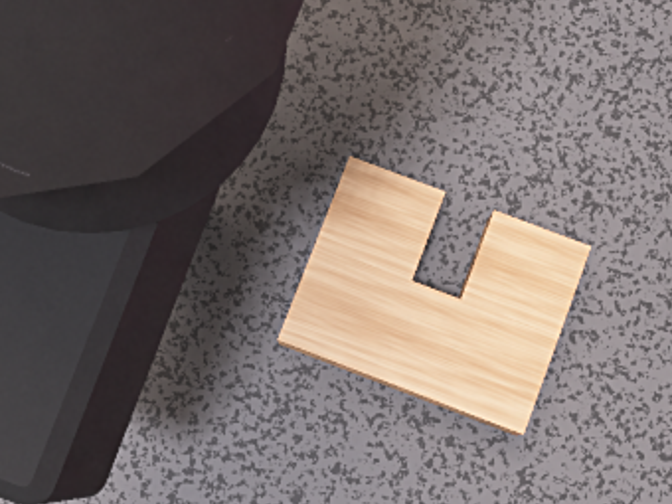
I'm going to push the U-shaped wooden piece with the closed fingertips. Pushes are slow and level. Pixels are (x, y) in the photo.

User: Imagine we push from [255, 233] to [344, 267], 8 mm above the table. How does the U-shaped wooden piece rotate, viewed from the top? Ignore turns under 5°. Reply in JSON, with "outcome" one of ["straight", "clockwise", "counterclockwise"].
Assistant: {"outcome": "straight"}
